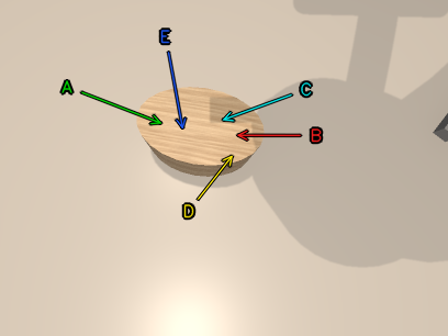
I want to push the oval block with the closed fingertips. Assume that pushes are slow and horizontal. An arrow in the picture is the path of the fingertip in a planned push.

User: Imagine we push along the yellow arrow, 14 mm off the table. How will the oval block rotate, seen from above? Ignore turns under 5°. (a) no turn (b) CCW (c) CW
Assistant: b
